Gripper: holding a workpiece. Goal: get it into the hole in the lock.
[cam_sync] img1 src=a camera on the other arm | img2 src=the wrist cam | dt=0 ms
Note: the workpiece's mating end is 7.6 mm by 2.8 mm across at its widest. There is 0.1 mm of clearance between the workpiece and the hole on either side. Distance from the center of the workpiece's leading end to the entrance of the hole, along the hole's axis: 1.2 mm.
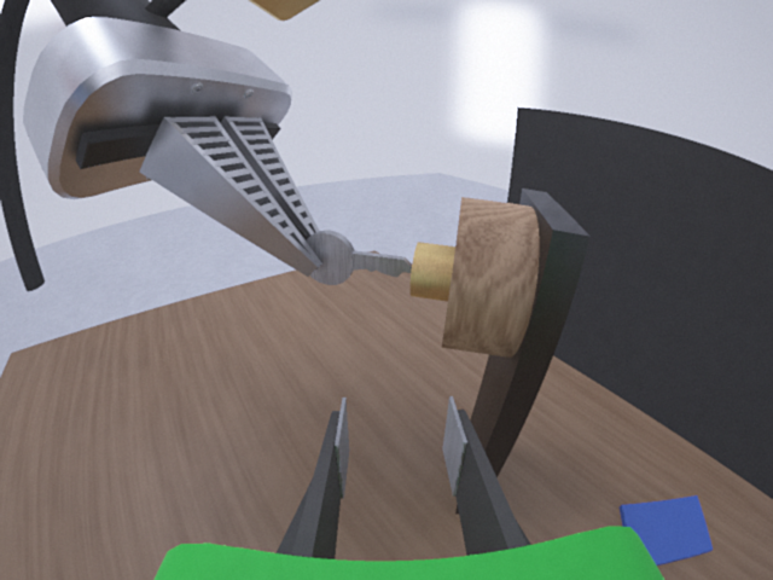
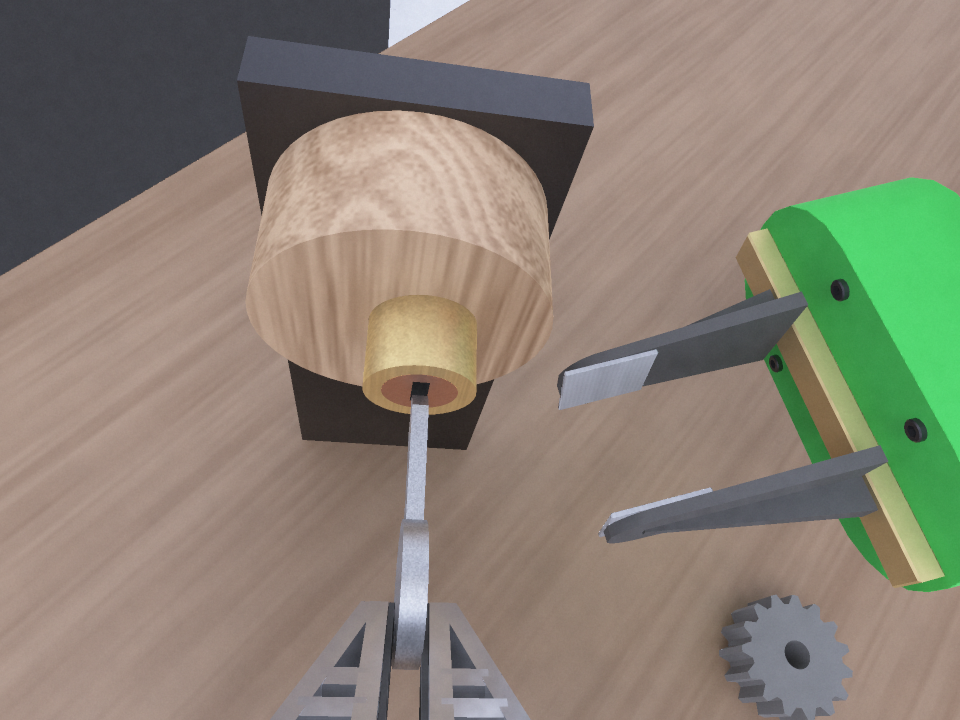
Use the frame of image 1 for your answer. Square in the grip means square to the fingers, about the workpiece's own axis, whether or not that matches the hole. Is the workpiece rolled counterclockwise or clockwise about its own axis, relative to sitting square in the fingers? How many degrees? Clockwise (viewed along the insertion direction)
Clockwise, 3°

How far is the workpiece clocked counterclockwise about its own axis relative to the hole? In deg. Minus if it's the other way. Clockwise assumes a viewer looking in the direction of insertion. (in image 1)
0

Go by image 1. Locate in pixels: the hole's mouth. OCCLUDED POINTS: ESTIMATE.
[415, 269]

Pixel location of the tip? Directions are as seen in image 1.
[411, 268]

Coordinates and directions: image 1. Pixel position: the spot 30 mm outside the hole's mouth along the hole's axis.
[338, 259]

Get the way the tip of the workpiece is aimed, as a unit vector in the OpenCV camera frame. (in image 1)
[0.97, 0.14, -0.21]

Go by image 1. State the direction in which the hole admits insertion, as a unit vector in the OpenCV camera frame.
[0.97, 0.14, -0.21]

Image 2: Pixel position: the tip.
[419, 398]

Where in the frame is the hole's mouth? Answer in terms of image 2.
[419, 391]

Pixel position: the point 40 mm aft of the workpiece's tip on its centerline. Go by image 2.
[407, 642]

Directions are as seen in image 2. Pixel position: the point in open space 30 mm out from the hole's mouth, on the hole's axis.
[410, 565]

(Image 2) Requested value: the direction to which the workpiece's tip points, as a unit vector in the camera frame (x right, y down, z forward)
[0.00, -0.88, 0.48]

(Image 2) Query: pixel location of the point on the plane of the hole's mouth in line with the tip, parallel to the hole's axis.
[419, 391]

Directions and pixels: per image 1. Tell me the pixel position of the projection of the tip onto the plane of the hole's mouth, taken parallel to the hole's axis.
[415, 269]
